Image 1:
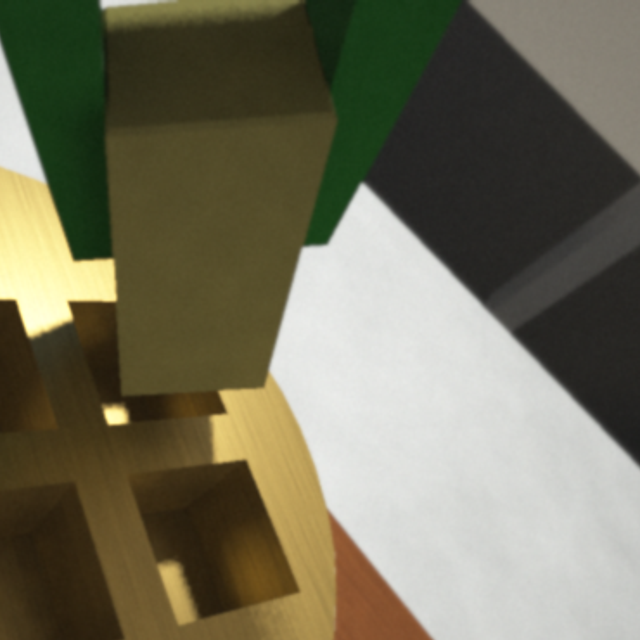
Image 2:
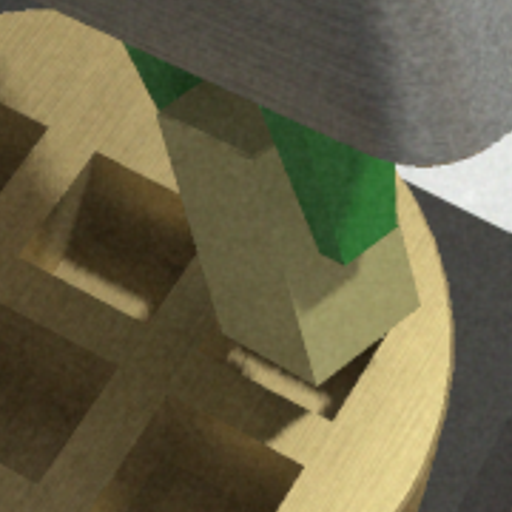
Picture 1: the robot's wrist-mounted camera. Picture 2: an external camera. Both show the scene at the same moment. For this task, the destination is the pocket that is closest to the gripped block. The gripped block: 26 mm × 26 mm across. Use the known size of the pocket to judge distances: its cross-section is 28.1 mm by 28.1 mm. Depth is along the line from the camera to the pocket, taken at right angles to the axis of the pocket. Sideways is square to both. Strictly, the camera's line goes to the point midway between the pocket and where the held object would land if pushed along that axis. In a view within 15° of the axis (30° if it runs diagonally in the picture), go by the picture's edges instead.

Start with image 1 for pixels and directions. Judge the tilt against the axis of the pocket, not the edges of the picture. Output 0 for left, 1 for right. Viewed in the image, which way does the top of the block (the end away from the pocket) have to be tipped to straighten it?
1
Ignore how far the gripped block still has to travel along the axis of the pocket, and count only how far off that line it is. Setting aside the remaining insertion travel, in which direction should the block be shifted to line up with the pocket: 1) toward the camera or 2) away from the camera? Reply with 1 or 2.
1
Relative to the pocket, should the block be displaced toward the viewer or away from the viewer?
Toward the viewer
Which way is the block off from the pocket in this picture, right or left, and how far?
Right, 3.6 mm
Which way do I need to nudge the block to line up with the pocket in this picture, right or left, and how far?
Left, 3.6 mm
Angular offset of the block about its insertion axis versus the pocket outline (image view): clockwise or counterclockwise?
clockwise
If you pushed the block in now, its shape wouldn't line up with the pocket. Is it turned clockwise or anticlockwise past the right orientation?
It's turned clockwise past it.
